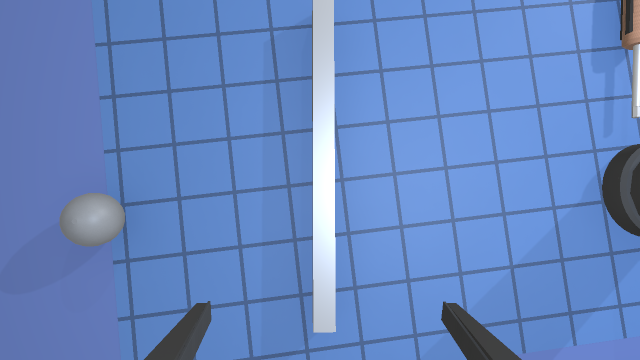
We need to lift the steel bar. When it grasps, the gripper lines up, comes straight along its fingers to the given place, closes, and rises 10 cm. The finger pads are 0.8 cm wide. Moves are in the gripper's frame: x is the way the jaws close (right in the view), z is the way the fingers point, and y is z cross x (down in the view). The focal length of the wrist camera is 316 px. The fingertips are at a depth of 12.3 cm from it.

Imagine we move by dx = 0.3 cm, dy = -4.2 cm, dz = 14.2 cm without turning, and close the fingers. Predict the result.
The fingers miss it, and close on air.

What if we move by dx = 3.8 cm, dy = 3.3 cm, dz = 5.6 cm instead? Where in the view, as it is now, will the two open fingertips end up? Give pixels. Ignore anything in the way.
(307, 303) and (458, 303)

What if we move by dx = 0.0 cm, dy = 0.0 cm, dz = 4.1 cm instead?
(234, 261) and (409, 263)

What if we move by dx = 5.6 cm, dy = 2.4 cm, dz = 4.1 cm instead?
(341, 304) and (505, 304)
